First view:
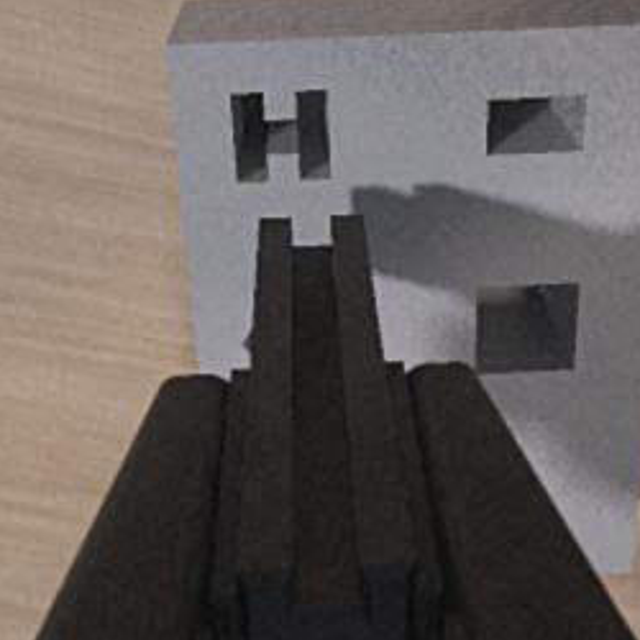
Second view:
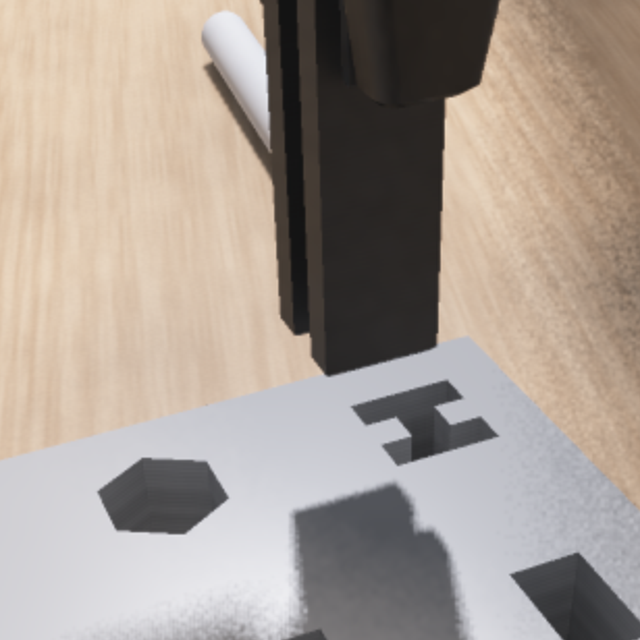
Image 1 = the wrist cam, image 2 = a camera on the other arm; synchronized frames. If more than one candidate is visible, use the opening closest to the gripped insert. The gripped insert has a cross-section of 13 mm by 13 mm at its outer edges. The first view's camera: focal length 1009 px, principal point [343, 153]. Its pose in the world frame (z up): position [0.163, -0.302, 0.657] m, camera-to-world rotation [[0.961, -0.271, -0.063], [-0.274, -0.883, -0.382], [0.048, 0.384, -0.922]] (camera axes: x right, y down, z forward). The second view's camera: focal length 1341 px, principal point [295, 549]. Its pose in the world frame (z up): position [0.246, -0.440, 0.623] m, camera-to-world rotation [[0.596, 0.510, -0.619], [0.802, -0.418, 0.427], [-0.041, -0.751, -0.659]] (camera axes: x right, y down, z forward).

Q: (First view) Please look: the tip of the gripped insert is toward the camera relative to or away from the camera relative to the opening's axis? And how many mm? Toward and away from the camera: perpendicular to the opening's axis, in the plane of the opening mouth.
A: Away, 10 mm
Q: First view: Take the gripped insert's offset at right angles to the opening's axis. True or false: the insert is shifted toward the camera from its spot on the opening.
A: False
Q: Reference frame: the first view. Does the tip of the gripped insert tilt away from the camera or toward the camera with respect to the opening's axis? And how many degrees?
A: 0 degrees
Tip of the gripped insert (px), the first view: [312, 259]
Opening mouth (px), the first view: [281, 137]
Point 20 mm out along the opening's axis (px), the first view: [280, 198]
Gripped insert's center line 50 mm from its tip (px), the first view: [325, 552]
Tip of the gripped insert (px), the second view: [357, 337]
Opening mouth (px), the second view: [423, 421]
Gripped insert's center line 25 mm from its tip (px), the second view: [354, 118]
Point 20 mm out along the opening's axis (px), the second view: [427, 275]
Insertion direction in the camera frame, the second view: [0.04, 0.75, 0.66]
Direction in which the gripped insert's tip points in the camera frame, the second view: [0.04, 0.75, 0.66]
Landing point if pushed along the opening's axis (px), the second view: [358, 459]
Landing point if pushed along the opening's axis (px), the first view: [310, 202]
